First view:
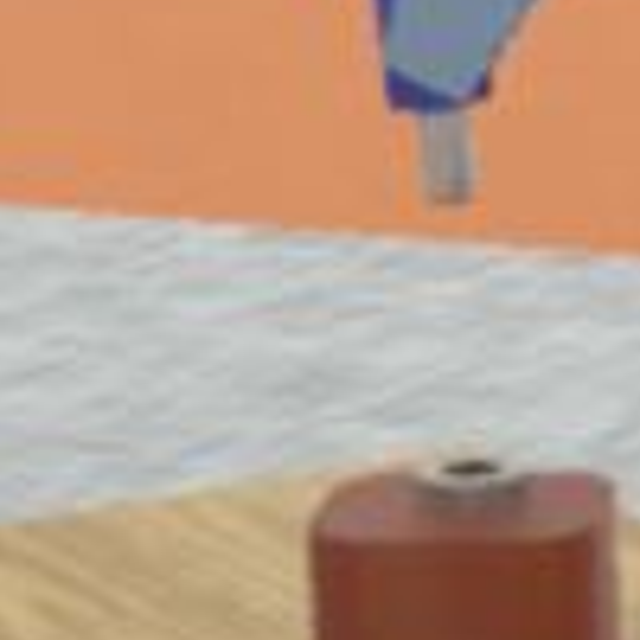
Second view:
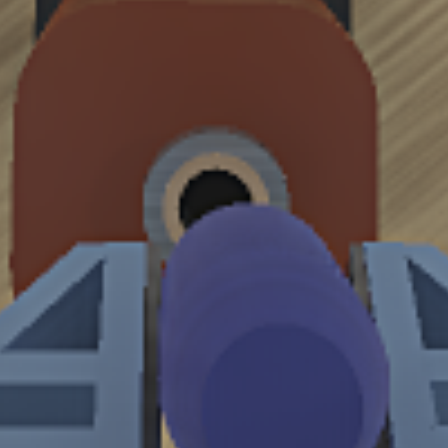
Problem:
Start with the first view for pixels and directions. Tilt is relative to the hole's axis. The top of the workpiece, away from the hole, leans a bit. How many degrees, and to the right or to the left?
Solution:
5° to the left
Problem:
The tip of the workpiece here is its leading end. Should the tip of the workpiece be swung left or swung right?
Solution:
It should be swung left.
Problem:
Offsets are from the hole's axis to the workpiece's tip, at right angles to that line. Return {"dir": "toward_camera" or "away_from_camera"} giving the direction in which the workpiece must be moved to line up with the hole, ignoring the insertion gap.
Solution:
{"dir": "toward_camera"}
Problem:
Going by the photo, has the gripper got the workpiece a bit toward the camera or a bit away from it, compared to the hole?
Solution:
A bit away from the camera, 1.5 mm.
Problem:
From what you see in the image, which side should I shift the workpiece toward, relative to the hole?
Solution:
The right
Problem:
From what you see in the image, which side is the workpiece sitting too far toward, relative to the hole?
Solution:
The left
